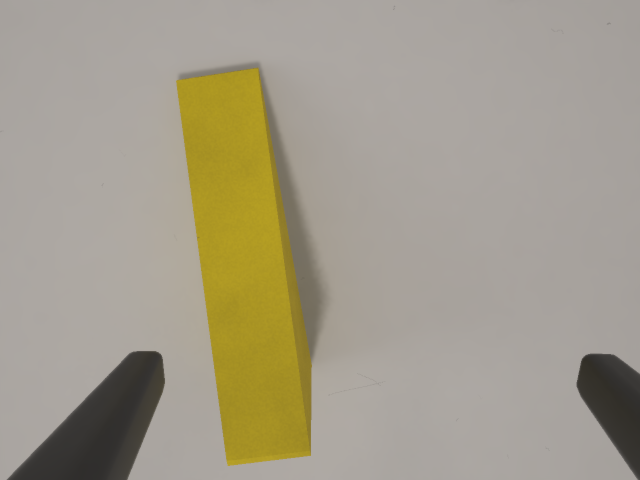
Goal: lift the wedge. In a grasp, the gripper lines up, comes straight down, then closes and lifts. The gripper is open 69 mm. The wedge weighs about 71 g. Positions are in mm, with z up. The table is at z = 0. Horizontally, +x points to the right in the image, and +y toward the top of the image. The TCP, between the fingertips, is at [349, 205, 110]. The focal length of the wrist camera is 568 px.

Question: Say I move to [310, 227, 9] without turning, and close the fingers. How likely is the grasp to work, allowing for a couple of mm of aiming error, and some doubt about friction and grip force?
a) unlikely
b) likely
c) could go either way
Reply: c
